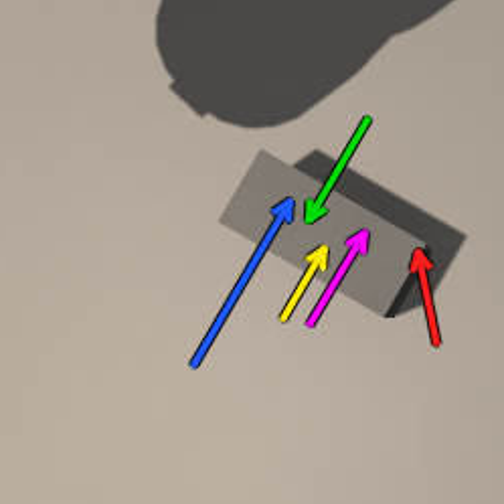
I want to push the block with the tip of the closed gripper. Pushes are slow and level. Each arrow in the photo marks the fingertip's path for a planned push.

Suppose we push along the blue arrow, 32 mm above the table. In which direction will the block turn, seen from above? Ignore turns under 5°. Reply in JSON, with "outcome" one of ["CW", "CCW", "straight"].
{"outcome": "CW"}

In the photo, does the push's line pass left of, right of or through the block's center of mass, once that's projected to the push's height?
Left of it

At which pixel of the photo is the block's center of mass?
(331, 238)
